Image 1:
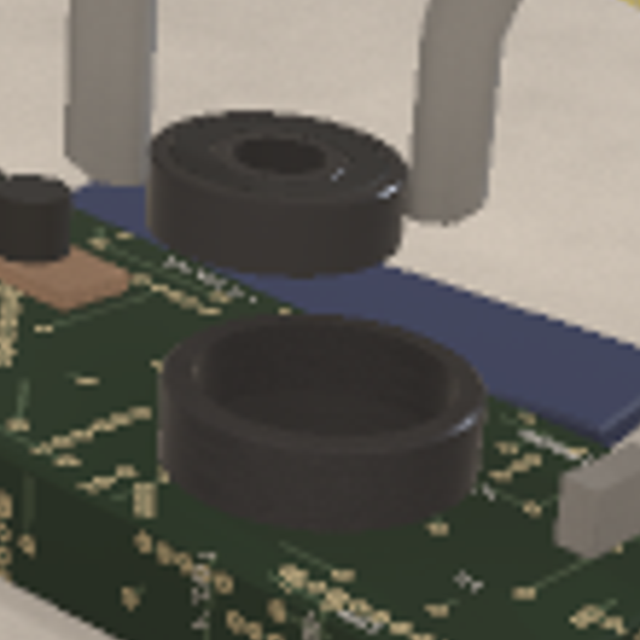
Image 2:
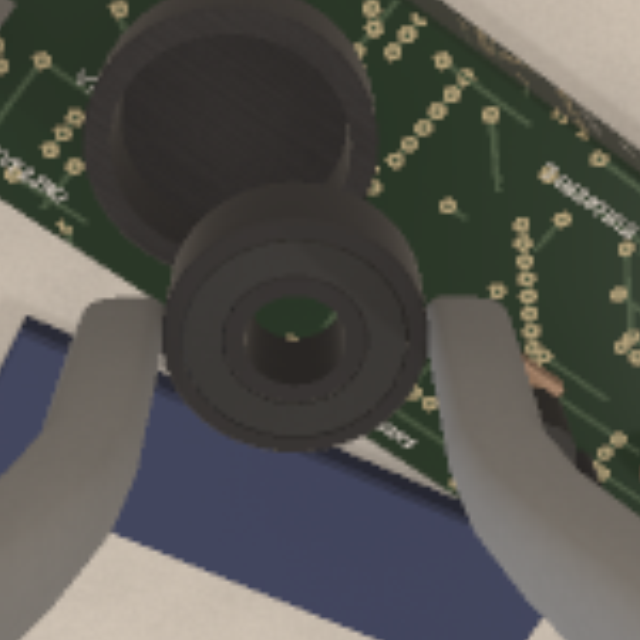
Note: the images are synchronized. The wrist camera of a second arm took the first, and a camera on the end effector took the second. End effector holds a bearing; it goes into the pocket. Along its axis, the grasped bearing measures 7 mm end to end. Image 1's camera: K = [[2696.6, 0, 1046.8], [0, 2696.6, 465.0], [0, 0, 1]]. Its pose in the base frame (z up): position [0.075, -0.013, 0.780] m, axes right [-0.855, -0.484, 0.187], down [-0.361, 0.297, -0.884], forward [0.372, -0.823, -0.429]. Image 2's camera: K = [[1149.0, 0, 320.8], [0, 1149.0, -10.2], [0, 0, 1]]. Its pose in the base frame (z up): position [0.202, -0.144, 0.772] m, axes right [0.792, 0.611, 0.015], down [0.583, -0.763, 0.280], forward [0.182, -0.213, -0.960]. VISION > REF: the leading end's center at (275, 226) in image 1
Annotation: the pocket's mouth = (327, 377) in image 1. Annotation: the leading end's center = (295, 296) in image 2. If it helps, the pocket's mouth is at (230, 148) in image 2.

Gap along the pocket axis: 10 mm
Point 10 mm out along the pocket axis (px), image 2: (223, 195)
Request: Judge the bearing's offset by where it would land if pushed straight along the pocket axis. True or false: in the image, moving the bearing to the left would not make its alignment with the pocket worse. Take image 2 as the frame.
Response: True
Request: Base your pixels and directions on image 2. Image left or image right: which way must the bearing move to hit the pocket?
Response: Image left
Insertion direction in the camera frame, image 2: [-0.01, -0.28, 0.96]
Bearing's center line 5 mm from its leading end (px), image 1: (278, 176)
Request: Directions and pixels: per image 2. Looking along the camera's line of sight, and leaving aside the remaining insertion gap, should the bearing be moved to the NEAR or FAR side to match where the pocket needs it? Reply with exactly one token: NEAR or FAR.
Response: NEAR
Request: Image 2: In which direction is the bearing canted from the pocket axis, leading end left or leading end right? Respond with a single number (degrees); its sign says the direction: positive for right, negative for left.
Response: 0.0
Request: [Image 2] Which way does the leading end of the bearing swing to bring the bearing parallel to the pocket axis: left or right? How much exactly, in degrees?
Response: 0.0 deg
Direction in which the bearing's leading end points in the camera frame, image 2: [-0.01, -0.28, 0.96]
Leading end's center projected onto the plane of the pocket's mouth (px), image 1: (268, 323)
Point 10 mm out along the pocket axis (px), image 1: (335, 276)
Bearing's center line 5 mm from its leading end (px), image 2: (295, 327)
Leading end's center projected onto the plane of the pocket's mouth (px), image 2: (296, 243)
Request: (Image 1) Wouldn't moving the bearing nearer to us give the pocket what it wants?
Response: Yes
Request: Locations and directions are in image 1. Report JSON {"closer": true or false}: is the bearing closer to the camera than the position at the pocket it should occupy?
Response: {"closer": false}
